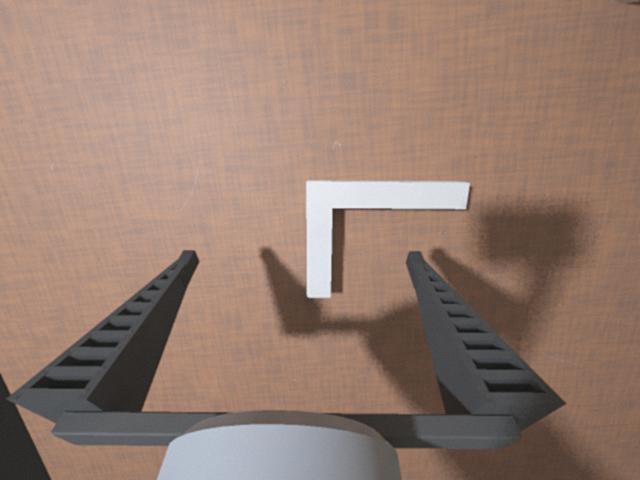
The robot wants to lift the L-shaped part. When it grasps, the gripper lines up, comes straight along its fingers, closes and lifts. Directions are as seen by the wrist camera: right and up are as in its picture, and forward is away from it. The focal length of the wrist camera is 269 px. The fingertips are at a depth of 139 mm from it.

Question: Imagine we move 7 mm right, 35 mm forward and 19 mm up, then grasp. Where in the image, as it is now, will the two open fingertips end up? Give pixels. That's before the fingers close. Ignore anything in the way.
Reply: (233, 223) and (401, 224)

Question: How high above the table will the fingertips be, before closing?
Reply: 14 mm

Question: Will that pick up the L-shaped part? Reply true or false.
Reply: true

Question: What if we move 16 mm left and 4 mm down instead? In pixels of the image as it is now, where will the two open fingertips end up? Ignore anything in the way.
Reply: (167, 263) and (376, 264)

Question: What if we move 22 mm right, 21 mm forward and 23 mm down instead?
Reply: (250, 292) and (431, 293)

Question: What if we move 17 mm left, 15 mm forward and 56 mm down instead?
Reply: (179, 352) and (367, 353)
